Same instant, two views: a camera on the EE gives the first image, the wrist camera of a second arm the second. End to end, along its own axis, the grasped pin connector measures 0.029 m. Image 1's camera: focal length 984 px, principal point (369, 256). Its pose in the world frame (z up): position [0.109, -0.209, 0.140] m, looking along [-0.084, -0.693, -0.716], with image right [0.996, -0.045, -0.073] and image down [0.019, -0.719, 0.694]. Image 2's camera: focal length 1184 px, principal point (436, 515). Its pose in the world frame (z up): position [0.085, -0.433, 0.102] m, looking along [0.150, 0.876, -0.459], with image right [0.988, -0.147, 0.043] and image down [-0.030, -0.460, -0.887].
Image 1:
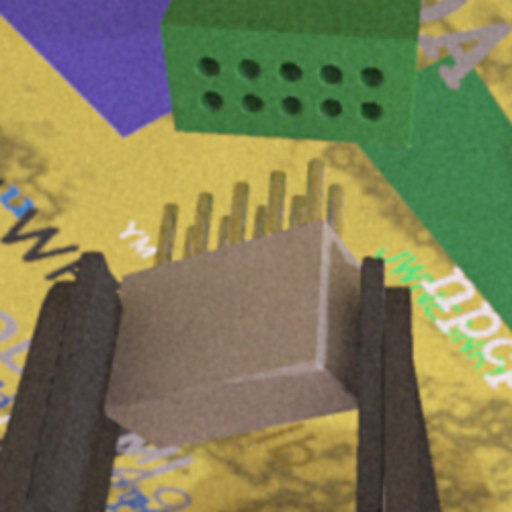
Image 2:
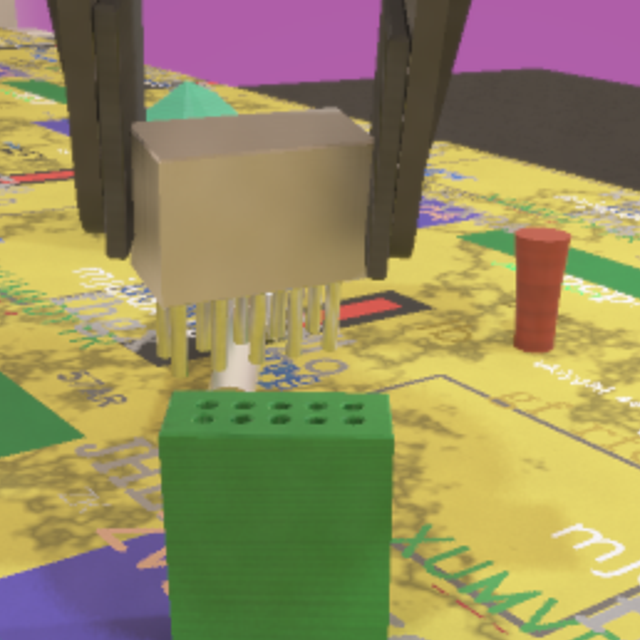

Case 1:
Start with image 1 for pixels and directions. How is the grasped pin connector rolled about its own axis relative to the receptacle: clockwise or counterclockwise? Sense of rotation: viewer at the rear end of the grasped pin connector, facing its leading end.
Counterclockwise
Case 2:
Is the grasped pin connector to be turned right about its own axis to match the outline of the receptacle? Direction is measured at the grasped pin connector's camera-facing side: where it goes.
Yes
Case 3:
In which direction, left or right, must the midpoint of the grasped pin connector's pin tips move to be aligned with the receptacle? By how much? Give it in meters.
Right, 0.0015 m
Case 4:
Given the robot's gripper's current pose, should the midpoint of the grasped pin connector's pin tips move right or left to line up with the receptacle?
Right
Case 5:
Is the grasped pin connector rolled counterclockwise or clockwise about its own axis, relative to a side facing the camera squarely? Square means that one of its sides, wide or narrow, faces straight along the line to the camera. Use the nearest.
Counterclockwise
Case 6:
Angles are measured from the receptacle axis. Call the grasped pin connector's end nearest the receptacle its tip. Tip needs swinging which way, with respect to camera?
Away from the camera.
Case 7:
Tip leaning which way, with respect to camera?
Toward the camera.
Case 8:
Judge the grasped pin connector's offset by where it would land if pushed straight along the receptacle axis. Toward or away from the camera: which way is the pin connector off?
Away from the camera
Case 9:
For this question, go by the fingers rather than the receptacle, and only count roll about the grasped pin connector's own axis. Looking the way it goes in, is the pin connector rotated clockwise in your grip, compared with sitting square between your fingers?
No
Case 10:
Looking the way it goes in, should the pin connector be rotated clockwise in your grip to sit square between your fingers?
Yes
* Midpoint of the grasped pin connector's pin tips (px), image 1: (252, 198)
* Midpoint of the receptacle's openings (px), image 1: (290, 90)
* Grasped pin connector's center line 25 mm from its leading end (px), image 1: (233, 379)
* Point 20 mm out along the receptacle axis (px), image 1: (266, 194)
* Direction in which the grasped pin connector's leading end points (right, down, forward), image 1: [0.01, -0.82, 0.57]
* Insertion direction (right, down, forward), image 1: [0.07, -0.69, 0.72]
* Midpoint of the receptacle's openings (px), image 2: (279, 411)
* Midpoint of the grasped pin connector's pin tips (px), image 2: (248, 351)
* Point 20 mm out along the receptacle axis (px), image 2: (276, 270)
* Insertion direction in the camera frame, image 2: [-0.04, 0.89, 0.46]
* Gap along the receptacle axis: 0.0117 m
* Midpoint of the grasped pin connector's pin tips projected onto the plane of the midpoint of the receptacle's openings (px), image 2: (251, 434)
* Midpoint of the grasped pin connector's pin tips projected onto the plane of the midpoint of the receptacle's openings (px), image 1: (266, 139)
